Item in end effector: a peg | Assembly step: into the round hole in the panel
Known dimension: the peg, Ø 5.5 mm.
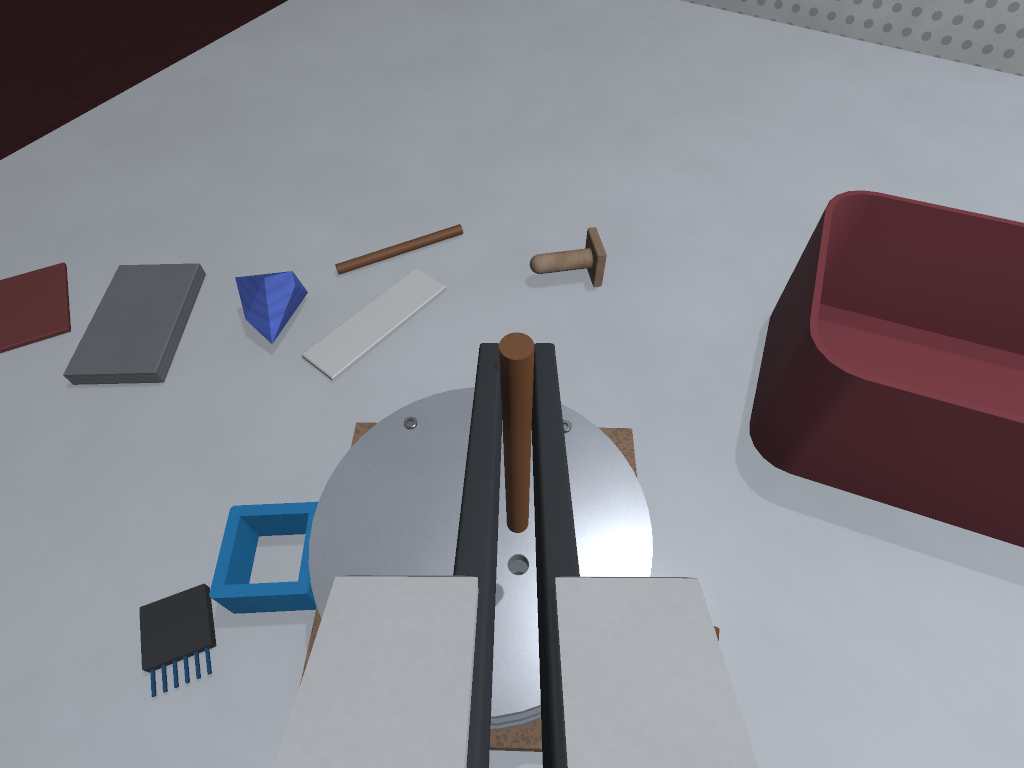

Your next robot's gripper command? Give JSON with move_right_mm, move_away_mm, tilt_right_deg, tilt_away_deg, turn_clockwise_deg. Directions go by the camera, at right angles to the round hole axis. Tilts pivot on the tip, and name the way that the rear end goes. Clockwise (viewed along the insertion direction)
{"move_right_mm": 0.2, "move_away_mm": 0.0, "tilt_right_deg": 0, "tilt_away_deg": 0, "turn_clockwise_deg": 0}
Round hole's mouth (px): [518, 564]
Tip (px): [517, 522]
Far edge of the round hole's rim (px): [518, 554]
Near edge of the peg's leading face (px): [517, 533]
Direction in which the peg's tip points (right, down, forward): [0.01, 0.58, 0.82]
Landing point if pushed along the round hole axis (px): [517, 564]
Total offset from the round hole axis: 0.2 mm
